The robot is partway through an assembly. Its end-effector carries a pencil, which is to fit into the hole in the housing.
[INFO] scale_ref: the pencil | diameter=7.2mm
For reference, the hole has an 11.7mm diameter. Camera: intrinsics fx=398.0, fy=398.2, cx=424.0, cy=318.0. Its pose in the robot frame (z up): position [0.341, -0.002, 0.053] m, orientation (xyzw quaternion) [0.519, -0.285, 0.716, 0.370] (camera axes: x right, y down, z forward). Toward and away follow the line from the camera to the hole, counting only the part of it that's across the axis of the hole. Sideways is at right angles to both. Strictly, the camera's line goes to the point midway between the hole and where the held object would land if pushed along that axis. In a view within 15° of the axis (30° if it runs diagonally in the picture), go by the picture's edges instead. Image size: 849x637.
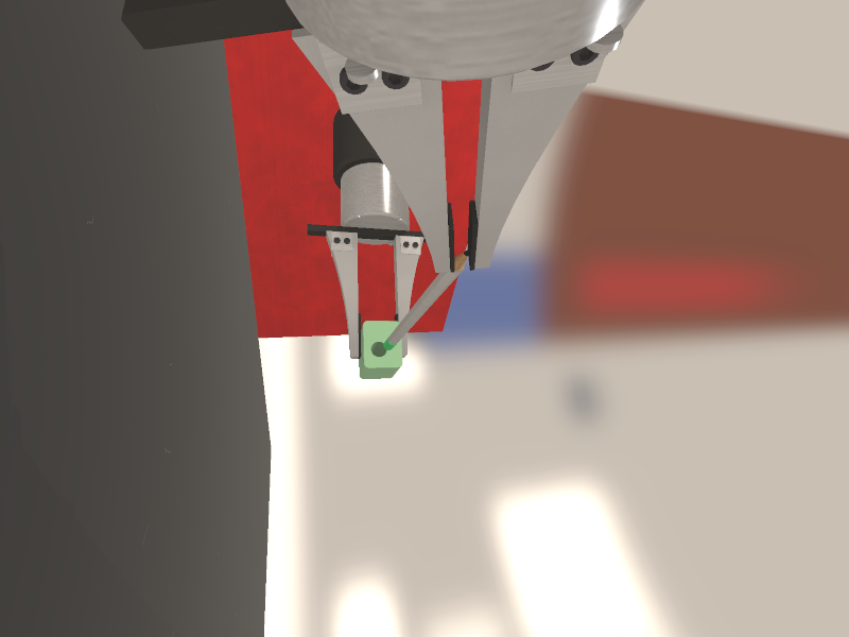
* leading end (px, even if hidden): (388, 345)
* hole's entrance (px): (378, 349)
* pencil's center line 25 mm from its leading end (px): (397, 334)
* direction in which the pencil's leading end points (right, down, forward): [-0.32, 0.34, 0.88]

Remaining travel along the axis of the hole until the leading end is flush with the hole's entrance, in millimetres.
Can't tell exactly at this size: roughly 2 to 33 mm. A closer look would help.
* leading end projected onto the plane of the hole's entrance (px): (384, 352)
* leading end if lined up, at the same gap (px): (382, 342)

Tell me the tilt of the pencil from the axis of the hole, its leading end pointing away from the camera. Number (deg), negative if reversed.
-3

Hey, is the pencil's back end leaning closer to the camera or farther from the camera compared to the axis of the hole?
farther

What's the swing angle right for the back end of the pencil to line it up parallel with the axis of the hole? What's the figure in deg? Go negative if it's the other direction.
-4

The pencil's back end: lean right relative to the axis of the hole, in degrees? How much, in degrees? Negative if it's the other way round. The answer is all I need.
4

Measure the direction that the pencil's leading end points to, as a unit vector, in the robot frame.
[0.25, -0.97, -0.05]

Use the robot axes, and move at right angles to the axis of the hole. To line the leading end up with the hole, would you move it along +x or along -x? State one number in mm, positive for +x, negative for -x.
2

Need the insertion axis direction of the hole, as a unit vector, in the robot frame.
[0.25, -0.97, 0.04]

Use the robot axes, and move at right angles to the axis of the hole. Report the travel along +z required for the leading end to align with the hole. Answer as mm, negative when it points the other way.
-4
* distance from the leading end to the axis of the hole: 5 mm
